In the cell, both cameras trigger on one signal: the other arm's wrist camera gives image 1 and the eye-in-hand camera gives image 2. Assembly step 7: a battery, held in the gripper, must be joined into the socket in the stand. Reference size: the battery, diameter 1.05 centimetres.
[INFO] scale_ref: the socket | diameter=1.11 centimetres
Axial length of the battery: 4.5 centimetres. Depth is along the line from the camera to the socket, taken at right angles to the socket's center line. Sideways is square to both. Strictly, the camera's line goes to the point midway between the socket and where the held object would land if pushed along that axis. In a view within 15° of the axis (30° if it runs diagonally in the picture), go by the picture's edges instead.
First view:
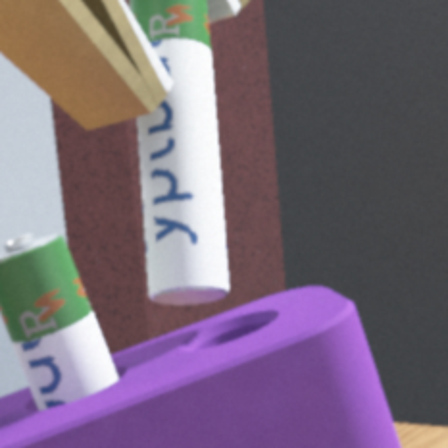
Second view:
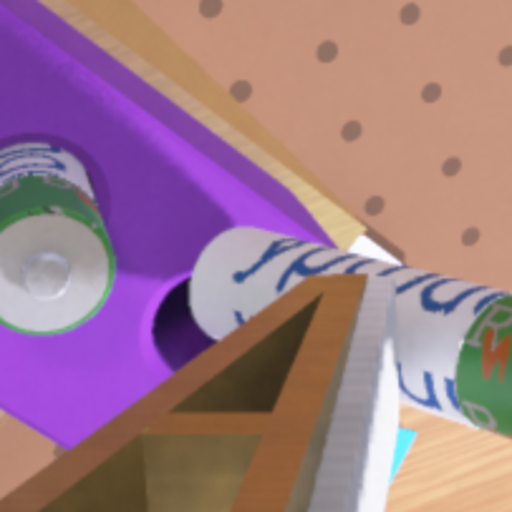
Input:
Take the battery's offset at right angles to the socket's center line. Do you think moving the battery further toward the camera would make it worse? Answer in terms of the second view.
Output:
Yes

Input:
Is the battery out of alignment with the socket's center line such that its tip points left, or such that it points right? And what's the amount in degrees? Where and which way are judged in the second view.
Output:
Left, 25°

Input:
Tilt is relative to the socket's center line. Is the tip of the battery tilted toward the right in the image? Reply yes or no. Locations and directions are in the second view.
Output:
no

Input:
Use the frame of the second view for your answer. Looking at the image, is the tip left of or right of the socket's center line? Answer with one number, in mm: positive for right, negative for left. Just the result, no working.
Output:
4

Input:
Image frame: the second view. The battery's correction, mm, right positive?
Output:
-4 mm
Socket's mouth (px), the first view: (229, 330)
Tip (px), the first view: (189, 297)
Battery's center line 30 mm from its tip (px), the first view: (174, 80)
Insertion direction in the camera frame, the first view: [0.31, 0.92, 0.25]
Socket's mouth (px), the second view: (213, 331)
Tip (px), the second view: (236, 283)
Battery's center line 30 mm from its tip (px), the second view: (470, 352)
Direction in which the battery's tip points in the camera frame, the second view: [-0.73, -0.10, 0.68]
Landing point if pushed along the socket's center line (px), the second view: (226, 266)
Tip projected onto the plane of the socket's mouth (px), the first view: (201, 331)

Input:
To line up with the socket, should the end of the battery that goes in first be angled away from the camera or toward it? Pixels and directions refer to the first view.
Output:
away

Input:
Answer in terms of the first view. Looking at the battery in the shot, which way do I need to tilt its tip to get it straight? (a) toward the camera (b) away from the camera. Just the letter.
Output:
b
